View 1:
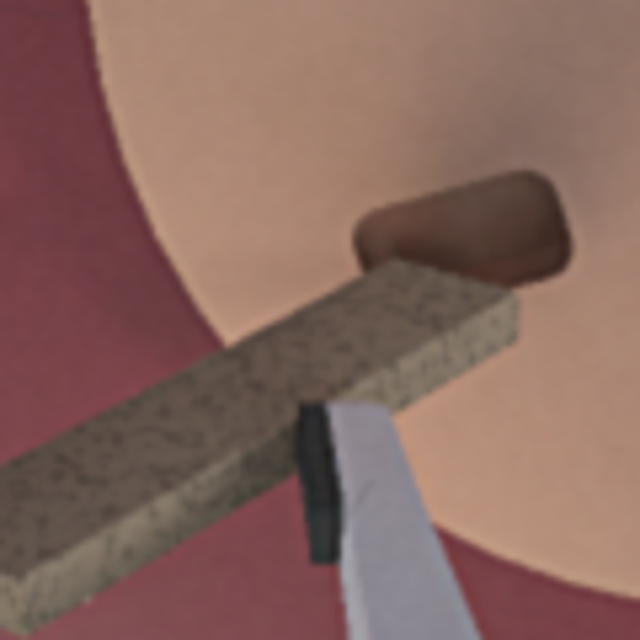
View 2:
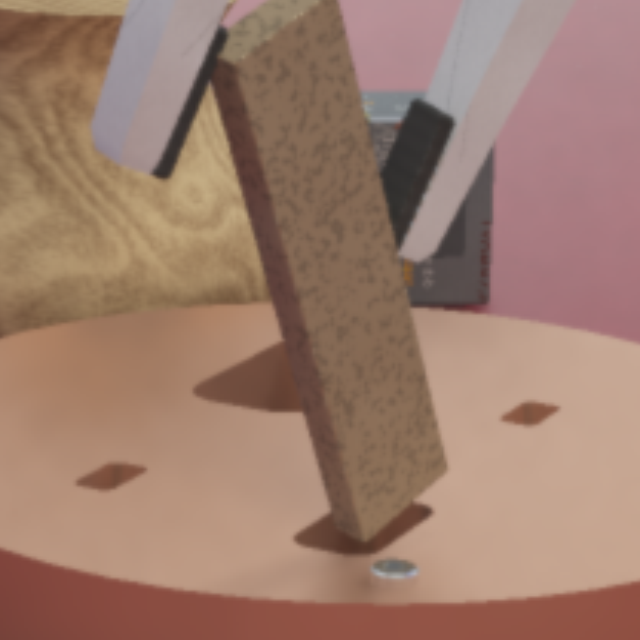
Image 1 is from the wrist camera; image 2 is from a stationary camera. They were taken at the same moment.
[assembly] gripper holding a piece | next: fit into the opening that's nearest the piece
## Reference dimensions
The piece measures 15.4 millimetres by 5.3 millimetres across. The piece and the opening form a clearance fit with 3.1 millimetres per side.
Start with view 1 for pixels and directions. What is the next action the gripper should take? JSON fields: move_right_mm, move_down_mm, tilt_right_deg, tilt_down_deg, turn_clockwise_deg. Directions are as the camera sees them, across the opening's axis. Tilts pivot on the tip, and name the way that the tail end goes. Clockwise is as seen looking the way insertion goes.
{"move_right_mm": -0.5, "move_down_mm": -4.3, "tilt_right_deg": 24, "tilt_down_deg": -7, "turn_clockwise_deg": -20}
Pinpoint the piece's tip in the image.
(454, 299)
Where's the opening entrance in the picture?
(461, 244)
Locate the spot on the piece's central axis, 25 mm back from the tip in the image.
(289, 392)
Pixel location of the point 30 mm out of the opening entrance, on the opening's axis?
(389, 339)
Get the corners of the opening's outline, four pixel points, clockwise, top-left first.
(342, 217), (548, 161), (582, 271), (378, 323)
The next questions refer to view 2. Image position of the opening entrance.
(364, 524)
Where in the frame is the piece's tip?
(392, 498)
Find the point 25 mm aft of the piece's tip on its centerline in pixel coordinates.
(349, 333)
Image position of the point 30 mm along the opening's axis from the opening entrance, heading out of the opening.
(368, 281)
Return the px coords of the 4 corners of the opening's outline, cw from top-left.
(282, 542), (360, 492), (443, 507), (368, 559)
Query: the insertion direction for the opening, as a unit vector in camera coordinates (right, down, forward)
[-0.06, 0.88, 0.47]
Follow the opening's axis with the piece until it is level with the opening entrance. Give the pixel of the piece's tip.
(391, 533)
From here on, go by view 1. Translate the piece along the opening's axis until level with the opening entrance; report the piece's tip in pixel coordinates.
(463, 286)
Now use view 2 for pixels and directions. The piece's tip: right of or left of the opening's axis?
right
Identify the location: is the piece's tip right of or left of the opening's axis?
right
